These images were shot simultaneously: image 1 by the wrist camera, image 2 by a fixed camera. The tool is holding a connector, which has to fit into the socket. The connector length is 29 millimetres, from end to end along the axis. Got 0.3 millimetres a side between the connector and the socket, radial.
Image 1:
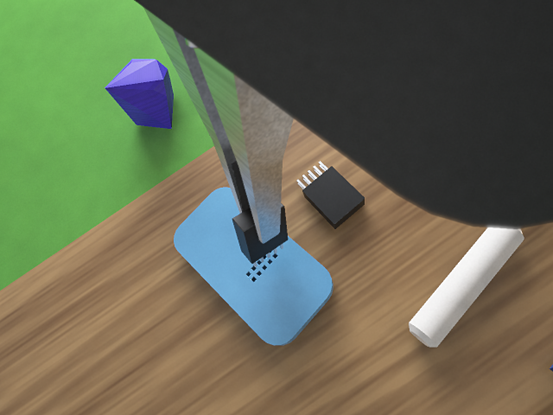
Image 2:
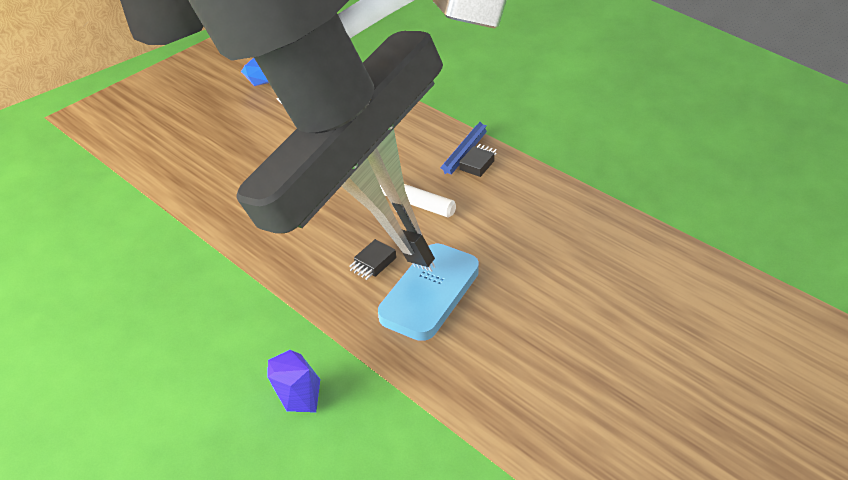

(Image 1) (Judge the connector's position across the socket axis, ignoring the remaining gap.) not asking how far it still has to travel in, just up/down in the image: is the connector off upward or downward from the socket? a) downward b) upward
b
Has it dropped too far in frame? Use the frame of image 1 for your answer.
No
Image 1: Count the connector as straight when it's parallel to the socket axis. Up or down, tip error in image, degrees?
Down 18°
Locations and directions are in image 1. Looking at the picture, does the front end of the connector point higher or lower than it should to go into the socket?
lower
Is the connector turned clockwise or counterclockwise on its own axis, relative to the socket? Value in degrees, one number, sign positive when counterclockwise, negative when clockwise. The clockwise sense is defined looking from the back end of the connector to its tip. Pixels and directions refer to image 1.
-7
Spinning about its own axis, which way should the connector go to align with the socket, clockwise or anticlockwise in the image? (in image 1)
It should go anticlockwise.
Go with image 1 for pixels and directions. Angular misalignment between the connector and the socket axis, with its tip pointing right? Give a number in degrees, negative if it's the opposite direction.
-6
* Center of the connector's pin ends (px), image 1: [266, 254]
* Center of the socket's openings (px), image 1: [261, 265]
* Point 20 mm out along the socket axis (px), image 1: [249, 254]
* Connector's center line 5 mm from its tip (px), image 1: [265, 247]
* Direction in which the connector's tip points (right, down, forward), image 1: [0.08, 0.63, 0.77]
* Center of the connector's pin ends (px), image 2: [425, 267]
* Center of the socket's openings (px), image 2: [431, 277]
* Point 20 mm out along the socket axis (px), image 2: [430, 255]
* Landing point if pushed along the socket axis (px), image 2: [425, 274]
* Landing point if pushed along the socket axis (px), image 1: [270, 257]
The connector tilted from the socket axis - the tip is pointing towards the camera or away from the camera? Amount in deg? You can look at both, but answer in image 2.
3° towards
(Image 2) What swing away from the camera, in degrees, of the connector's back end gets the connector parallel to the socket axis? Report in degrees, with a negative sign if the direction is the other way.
-3
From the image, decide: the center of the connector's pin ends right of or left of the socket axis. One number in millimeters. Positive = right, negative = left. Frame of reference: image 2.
-3.8
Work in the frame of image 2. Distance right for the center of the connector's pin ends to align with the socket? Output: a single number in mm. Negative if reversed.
3.8
